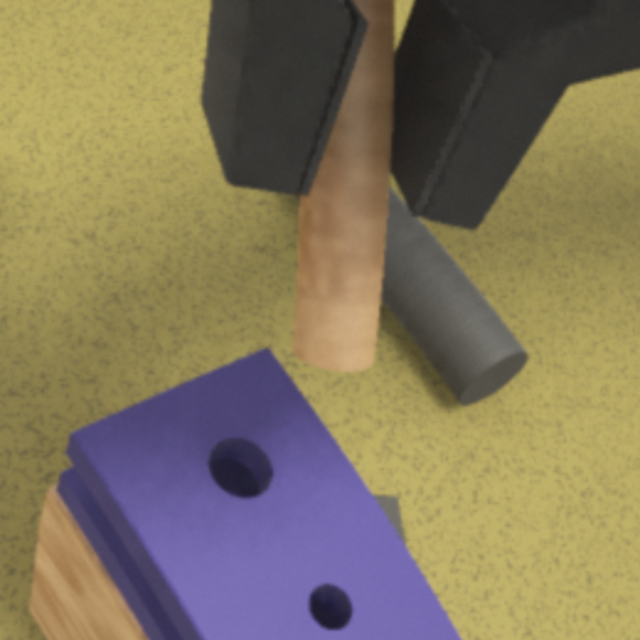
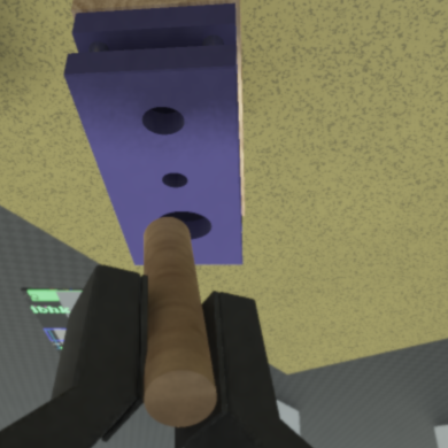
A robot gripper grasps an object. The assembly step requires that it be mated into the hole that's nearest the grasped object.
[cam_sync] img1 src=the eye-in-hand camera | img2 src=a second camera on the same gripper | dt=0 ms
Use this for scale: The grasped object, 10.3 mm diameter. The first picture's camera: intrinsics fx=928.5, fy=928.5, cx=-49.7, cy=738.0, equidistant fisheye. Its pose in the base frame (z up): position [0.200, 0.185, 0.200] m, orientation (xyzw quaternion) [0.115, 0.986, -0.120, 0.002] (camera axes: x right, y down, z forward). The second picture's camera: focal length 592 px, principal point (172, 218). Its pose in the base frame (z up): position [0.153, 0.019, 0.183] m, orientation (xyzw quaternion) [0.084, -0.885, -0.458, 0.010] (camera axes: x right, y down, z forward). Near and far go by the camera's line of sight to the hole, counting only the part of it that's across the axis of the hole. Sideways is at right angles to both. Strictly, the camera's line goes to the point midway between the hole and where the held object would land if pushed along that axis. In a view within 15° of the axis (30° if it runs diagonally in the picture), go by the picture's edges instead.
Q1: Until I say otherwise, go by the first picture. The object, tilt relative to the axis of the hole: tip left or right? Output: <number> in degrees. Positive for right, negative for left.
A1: 25

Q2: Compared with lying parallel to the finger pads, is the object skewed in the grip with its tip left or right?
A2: right

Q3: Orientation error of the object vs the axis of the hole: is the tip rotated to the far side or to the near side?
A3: near side

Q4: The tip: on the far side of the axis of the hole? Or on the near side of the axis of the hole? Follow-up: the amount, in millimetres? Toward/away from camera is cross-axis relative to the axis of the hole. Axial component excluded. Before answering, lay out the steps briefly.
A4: The first picture: tip at (333, 354), hole at (240, 467)
The second picture: tip at (166, 238), hole at (163, 121)
Let g be the gap along the axis, d the offset away from the first picture's camera, and s the offset to the right in the first picture
s ≈ 2.0 mm
In the first picture it looks 18.9 mm out along the axis: 0.53 g + 0.85 d - 0.01 s = 18.9
In the second picture it looks 25.1 mm out along the axis: 0.76 g - 0.38 d + 0.53 s = 25.1
Solving: g = 32.6 mm, d = 1.9 mm
=> far side, 1.9 mm
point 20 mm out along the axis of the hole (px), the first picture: (282, 403)
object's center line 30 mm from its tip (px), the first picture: (346, 119)
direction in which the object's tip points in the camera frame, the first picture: [0.13, 0.68, 0.72]
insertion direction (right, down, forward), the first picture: [0.00, 0.17, 0.98]
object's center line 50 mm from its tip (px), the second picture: (180, 396)
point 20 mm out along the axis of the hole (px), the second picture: (158, 188)
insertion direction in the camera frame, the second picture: [0.05, -0.85, 0.52]
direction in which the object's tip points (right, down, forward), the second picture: [-0.05, -0.42, 0.91]
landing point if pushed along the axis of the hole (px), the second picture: (174, 123)
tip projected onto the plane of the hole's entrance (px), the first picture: (257, 466)

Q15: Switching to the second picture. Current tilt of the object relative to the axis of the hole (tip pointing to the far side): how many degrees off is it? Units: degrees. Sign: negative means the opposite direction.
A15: 34

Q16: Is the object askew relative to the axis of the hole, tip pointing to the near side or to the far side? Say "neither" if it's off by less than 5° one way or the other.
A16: far side
